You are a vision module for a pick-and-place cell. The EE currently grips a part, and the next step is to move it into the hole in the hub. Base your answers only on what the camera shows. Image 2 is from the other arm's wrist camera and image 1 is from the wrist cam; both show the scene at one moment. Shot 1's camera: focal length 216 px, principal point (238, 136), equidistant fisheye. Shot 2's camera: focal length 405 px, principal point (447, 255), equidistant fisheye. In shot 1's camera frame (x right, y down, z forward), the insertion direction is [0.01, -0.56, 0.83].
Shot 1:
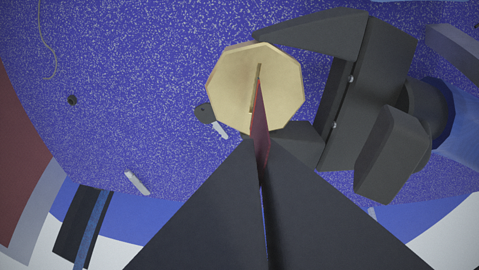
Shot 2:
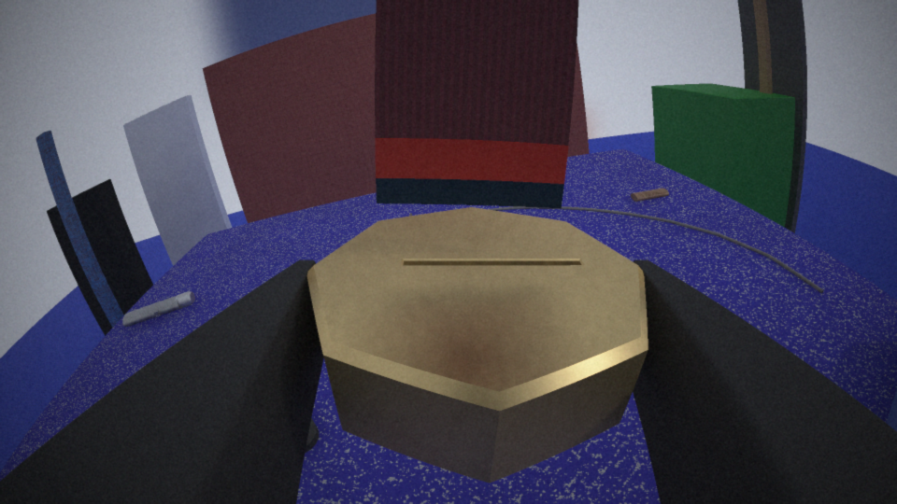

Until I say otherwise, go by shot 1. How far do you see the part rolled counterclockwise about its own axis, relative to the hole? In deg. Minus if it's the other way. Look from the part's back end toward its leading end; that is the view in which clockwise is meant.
1

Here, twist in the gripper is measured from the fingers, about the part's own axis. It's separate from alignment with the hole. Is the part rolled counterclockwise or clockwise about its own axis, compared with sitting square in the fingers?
clockwise

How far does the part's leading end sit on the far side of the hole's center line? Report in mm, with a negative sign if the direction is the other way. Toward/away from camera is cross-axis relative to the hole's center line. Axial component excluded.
3.9

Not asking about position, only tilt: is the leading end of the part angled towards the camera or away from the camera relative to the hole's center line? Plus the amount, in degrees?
2 degrees away

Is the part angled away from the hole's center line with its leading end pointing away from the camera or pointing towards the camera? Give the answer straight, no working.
away

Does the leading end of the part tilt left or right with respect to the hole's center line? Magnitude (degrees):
1 degree right

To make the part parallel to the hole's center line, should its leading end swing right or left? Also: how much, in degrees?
1 degree left
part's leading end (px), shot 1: (254, 103)
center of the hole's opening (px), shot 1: (254, 89)
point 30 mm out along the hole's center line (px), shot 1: (259, 115)
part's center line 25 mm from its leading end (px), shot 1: (256, 128)
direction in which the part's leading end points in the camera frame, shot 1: [0.03, -0.53, 0.85]
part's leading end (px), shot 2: (470, 204)
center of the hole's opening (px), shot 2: (494, 261)
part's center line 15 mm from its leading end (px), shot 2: (475, 105)
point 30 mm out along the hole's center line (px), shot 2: (502, 70)
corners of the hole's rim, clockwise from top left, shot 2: (403, 259), (579, 259), (582, 264), (402, 264)
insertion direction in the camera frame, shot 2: [0.00, 0.89, 0.45]
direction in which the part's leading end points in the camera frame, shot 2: [-0.03, 0.90, 0.43]
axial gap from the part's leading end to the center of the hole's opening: 9.8 mm
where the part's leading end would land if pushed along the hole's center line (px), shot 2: (469, 261)
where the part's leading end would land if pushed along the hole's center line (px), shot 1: (253, 96)

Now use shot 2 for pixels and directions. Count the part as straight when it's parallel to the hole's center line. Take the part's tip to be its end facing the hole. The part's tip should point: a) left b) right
b

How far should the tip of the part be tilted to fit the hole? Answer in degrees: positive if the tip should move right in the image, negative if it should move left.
+2°
